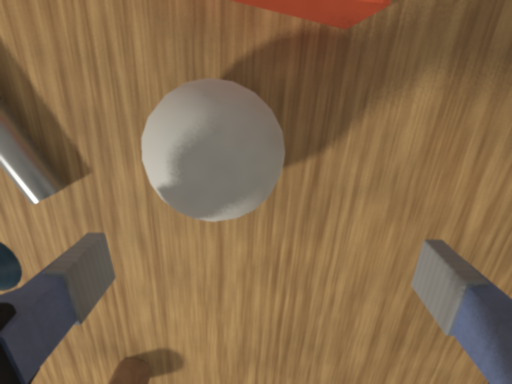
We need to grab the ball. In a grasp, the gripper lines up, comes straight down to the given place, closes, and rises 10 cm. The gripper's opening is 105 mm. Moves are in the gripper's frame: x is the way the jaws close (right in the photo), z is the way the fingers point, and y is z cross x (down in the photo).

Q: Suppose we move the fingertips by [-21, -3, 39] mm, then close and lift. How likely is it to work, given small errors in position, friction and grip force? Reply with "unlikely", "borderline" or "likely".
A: borderline

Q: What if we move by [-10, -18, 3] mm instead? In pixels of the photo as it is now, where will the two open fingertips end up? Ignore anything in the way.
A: [78, 206] and [394, 211]

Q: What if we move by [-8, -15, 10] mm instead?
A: [96, 203] and [389, 208]

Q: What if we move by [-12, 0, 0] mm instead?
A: [76, 255] and [379, 262]
